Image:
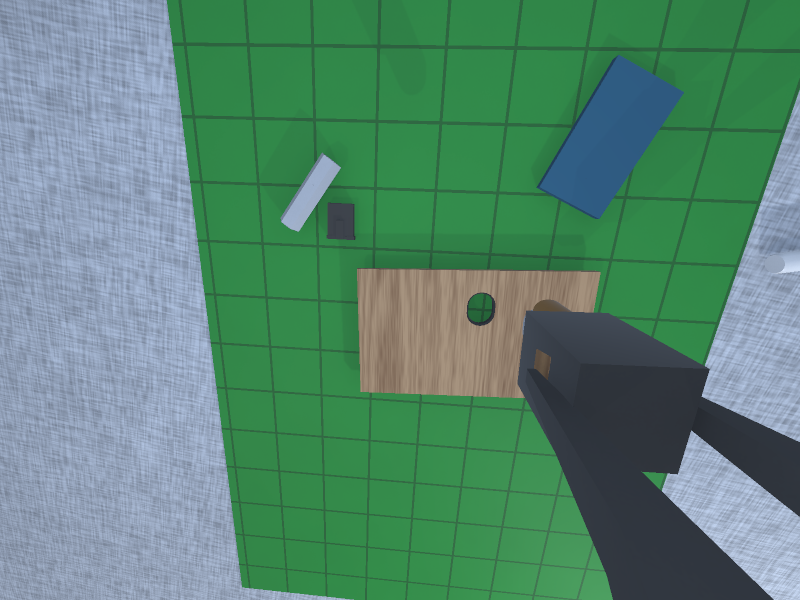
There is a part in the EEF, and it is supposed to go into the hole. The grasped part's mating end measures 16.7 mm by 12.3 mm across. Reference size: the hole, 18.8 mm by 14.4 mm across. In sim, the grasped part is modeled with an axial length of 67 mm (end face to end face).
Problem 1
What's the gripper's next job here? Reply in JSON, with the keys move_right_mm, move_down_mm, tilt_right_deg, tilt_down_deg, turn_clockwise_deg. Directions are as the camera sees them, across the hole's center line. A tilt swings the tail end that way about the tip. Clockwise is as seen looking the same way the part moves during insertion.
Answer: {"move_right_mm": -15.9, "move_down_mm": 5.9, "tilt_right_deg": 2, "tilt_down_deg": 0, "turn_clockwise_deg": 0}

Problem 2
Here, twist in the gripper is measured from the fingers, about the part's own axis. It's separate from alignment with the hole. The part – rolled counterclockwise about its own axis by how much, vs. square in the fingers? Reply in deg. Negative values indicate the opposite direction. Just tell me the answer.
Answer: 0
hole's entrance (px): (480, 309)
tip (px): (536, 325)
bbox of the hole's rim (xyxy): [468, 294, 493, 324]
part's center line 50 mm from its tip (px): (594, 383)
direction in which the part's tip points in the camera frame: [0.10, -0.27, 0.96]
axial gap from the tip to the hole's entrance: 41.2 mm
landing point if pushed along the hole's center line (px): (509, 300)
